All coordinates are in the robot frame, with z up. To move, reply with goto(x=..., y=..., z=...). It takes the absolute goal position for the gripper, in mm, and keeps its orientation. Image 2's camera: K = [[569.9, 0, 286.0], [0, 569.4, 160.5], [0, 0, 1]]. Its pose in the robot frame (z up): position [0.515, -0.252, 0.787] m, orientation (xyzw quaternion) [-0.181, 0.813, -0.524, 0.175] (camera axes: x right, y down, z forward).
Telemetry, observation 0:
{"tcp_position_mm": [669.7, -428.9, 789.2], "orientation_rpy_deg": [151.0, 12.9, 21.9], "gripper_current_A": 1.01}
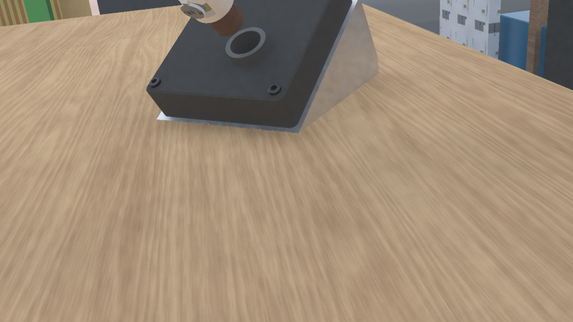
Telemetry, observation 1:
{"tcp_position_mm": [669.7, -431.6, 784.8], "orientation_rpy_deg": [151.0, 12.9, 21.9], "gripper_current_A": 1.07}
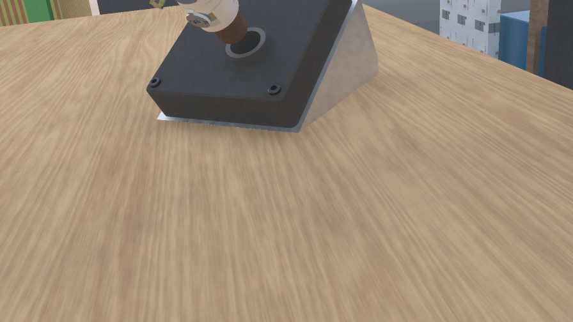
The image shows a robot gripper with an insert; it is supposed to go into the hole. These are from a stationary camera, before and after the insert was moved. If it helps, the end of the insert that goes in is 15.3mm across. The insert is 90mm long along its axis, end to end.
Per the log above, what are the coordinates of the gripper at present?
[669.7, -431.6, 784.8]

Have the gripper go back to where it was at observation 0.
goto(x=669.7, y=-428.9, z=789.2)
